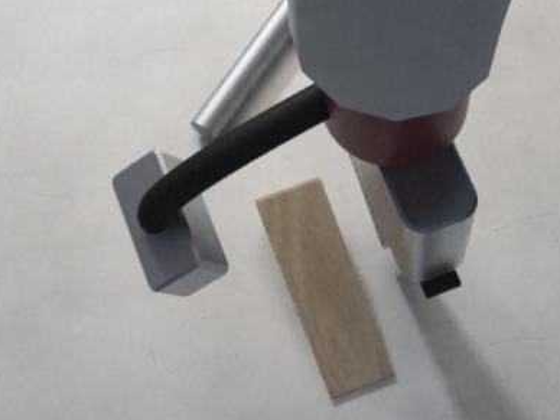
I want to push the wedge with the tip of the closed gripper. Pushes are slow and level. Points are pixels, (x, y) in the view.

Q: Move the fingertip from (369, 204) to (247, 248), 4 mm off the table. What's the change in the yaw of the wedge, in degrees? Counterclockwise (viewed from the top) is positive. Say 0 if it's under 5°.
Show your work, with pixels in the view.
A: In the view, it goes mostly left.
The center of mass is at (316, 267). Projected to the push's height, it's at (317, 271).
The push's line passes above the center of mass.
Pushing left, above the center of mass, turns it counterclockwise.
Answer: 53
